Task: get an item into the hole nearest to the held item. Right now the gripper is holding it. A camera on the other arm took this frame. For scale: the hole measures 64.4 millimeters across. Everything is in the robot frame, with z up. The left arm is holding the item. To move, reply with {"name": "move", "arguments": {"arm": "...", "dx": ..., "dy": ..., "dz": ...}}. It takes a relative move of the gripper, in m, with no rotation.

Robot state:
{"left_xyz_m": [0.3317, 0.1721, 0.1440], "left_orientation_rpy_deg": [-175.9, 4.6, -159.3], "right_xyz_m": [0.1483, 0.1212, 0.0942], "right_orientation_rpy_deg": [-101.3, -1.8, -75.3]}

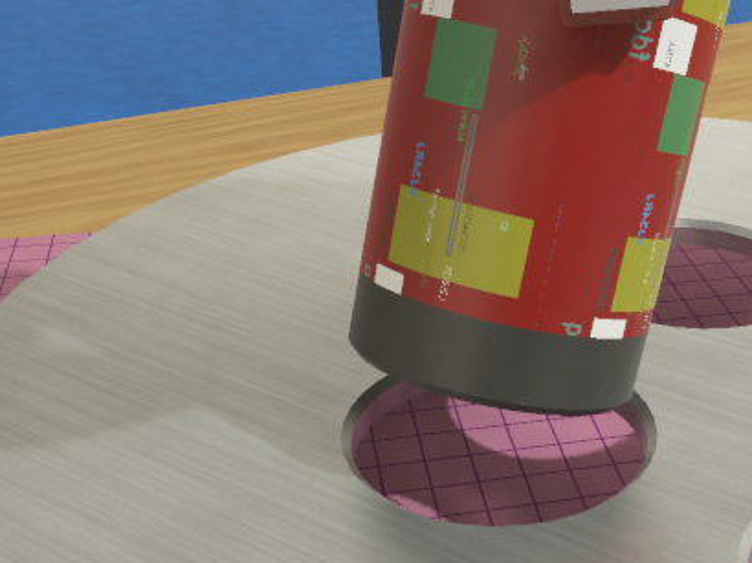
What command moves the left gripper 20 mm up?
{"name": "move", "arguments": {"arm": "left", "dx": 0.0000, "dy": 0.0000, "dz": 0.0200}}
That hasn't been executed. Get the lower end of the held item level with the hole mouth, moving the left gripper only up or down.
{"name": "move", "arguments": {"arm": "left", "dx": 0.0000, "dy": 0.0000, "dz": -0.0125}}
